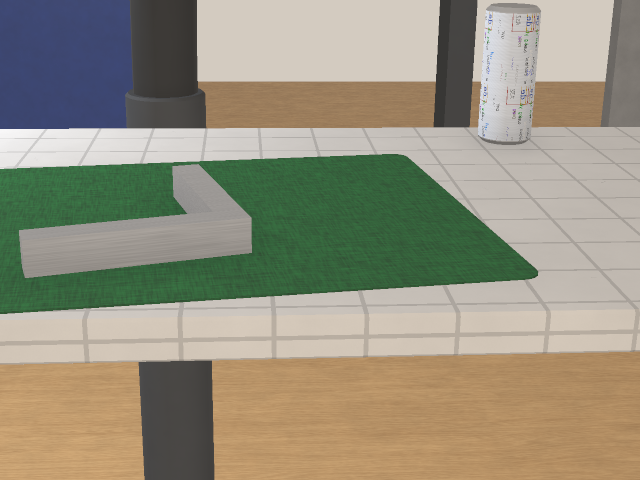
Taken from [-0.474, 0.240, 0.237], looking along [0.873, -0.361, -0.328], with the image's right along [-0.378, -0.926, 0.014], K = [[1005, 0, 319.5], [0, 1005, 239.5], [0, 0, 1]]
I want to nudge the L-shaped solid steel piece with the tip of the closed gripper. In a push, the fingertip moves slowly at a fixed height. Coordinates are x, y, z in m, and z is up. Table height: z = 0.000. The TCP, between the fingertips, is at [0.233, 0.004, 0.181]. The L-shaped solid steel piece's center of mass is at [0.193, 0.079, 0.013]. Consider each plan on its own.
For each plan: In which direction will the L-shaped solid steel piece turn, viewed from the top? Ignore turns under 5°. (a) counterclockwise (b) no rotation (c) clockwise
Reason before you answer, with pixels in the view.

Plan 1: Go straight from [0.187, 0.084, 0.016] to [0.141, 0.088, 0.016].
Center of mass: [171, 222]
Path: [166, 221] to [176, 242]
Looking along the push, its line passes 0.004 m right of the center of mass.
That leaves almost no lever to turn it.
Answer: b

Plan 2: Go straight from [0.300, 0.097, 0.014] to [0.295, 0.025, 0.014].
Center of mass: [171, 222]
Path: [114, 184] to [204, 177]
Looking along the push, its line passes 0.106 m left of the center of mass.
Pushing on the left turns it clockwise.
Answer: c

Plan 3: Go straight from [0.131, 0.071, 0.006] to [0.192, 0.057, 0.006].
Center of mass: [171, 222]
Path: [206, 258] to [201, 228]
Looking along the push, its line passes 0.021 m right of the center of mass.
Pushing on the right turns it counterclockwise.
Answer: a

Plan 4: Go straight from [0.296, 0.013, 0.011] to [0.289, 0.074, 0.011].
Center of mass: [171, 222]
Path: [218, 179] to [147, 188]
Looking along the push, its line passes 0.095 m right of the center of mass.
Pushing on the right turns it counterclockwise.
Answer: a

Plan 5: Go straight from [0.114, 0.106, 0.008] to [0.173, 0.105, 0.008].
Center of mass: [171, 222]
Path: [159, 271] to [141, 241]
Looking along the push, its line passes 0.025 m left of the center of mass.
Pushing on the left turns it clockwise.
Answer: c
